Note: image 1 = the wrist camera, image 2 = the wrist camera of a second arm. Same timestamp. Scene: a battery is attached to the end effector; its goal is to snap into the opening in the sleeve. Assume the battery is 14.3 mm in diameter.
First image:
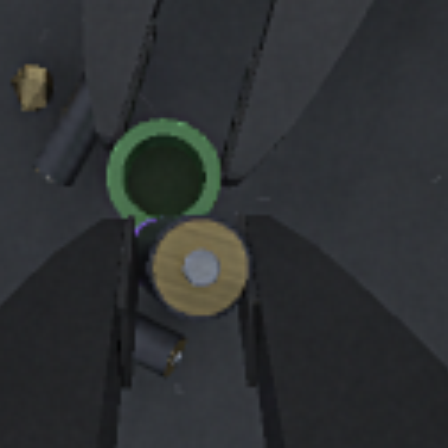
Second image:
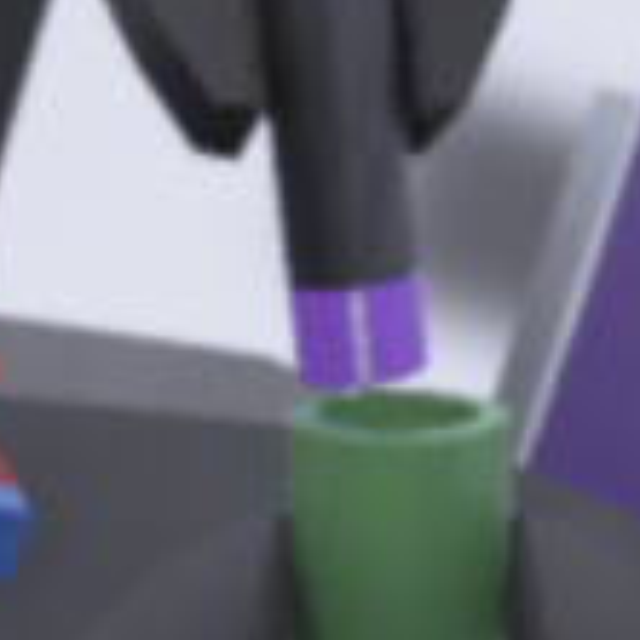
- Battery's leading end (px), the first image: (161, 255)
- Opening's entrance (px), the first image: (163, 176)
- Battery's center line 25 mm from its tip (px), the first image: (178, 260)
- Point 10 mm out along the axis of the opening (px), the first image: (163, 174)
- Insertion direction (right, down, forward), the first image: [0.00, 0.01, 1.00]
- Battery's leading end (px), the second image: (363, 373)
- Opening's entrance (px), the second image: (399, 411)
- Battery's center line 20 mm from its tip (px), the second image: (343, 192)
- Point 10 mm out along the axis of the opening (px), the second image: (399, 312)
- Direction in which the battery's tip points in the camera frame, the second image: [0.10, 0.92, 0.37]
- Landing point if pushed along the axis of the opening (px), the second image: (363, 380)
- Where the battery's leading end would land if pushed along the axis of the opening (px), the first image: (161, 255)
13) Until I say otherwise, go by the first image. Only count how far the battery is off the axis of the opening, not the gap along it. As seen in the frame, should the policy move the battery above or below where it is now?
Above
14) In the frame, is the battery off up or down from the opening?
down
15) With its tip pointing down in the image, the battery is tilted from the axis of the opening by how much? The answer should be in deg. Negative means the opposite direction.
1.0
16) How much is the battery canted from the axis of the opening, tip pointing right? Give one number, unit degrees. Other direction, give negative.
-6.3
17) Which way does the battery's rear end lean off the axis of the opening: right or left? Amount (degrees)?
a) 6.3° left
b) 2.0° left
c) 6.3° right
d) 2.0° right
c
